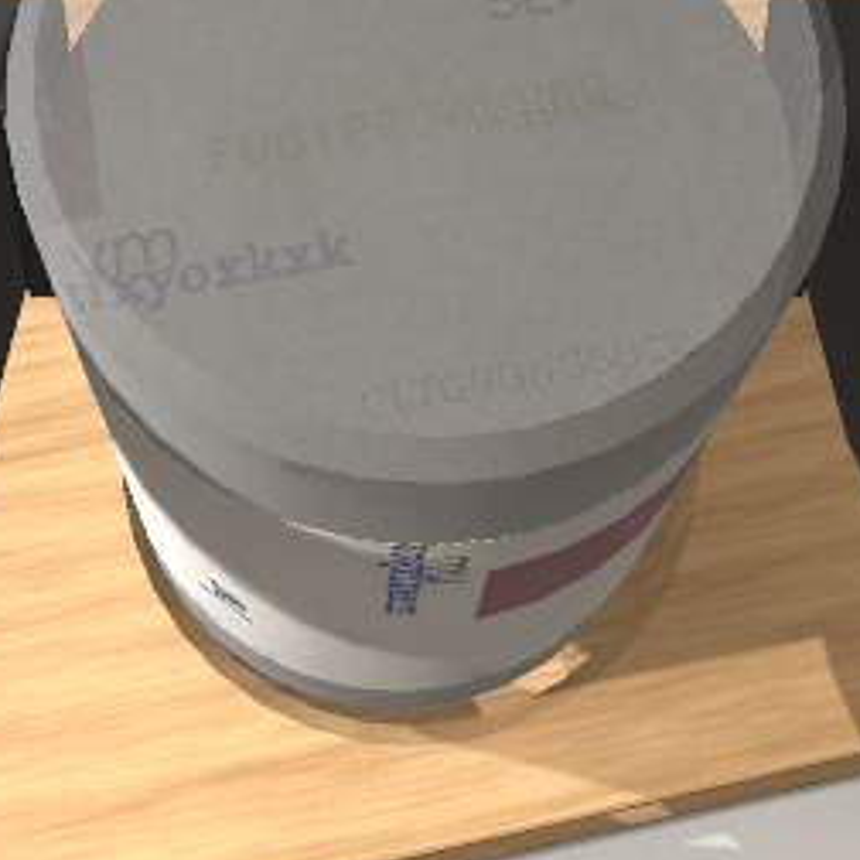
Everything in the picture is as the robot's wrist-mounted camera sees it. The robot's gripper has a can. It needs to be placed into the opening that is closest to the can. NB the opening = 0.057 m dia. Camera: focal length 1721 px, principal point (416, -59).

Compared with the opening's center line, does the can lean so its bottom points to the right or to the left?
Left
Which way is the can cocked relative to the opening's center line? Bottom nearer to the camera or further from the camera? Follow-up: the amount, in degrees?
0°
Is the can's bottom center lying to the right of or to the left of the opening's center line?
Left
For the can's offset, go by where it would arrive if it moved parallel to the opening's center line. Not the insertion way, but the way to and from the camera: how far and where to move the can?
1.4 mm farther from the camera
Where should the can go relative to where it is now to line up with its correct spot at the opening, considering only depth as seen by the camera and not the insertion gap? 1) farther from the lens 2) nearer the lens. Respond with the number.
1
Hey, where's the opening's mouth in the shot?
(411, 430)
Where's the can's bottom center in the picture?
(396, 430)
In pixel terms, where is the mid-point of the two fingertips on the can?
(416, 89)
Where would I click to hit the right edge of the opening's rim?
(679, 430)
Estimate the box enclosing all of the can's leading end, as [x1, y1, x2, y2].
[154, 208, 634, 688]
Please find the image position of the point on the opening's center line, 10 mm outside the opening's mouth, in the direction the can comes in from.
(411, 401)
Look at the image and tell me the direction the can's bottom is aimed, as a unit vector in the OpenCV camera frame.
[-0.04, 0.54, 0.84]
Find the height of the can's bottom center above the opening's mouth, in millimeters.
4.5
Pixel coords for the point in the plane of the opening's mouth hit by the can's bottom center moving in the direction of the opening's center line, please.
(396, 443)
